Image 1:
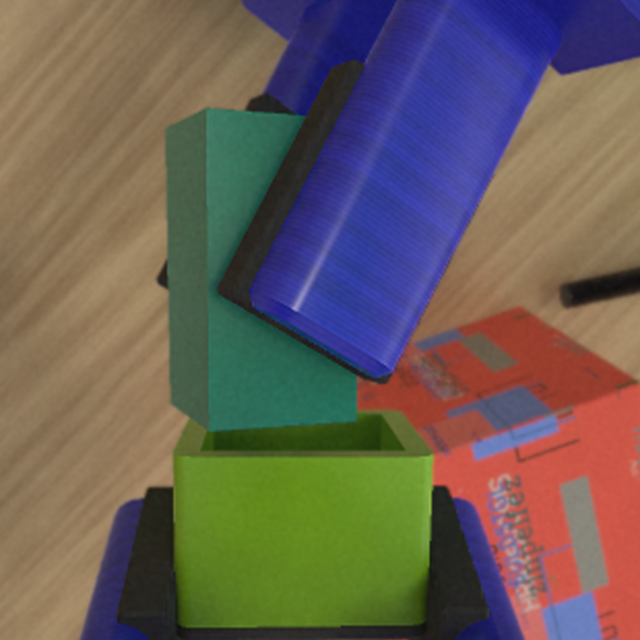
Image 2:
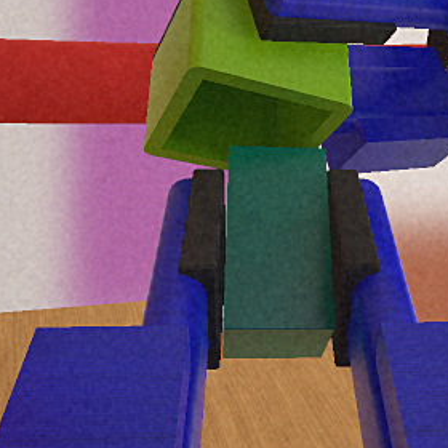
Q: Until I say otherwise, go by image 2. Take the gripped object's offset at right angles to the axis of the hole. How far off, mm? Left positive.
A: -6.0 mm
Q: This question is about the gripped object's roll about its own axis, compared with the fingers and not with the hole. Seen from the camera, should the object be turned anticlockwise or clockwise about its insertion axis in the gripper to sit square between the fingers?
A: Anticlockwise
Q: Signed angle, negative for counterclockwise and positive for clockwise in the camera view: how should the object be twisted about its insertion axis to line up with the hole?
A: 20°
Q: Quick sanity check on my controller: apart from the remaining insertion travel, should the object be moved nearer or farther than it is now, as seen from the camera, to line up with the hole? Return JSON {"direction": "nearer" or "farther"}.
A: {"direction": "nearer"}
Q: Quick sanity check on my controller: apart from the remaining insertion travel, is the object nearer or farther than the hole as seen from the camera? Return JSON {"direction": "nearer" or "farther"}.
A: {"direction": "farther"}
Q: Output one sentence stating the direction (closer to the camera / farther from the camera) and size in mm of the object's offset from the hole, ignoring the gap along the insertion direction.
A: The object is 8.7 mm farther from the camera.
